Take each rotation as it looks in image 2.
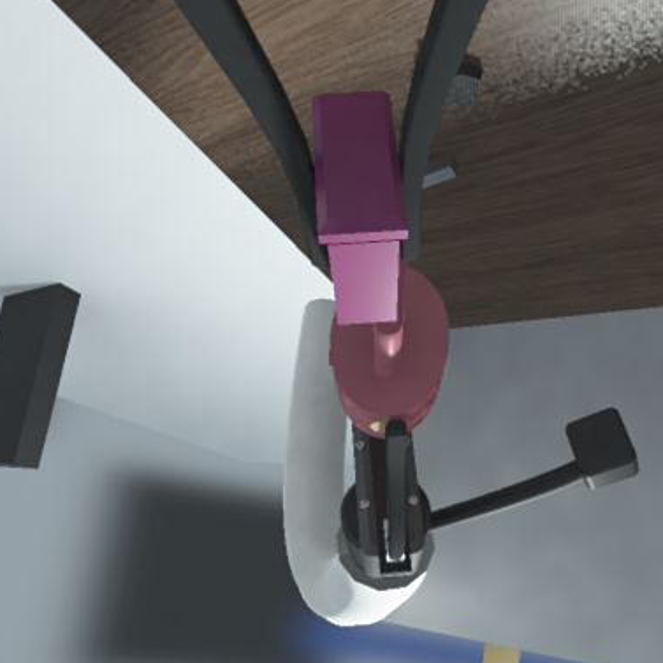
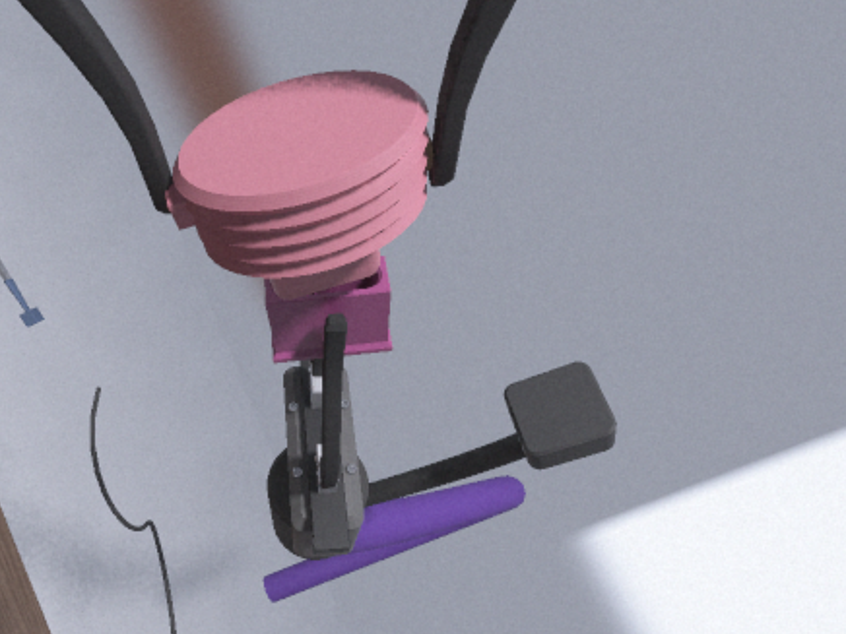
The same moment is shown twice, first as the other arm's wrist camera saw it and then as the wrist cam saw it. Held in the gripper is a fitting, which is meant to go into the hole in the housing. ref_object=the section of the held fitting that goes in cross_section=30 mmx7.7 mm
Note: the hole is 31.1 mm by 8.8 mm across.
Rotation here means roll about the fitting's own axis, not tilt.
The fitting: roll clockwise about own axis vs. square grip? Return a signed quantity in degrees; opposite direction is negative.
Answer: -9
